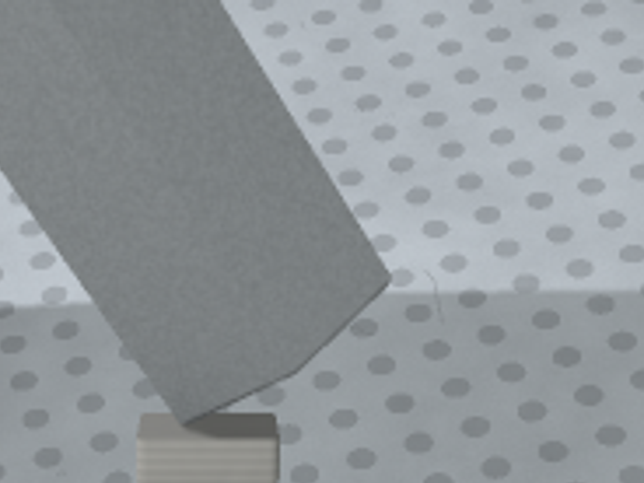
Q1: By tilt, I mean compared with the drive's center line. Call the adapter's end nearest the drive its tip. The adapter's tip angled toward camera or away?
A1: away

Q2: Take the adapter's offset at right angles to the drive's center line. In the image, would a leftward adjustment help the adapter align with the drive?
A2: Yes

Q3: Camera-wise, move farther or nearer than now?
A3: Nearer

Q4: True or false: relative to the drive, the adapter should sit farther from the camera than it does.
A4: False

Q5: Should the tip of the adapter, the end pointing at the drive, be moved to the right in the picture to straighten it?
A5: No

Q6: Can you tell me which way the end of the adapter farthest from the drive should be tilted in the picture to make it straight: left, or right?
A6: Right
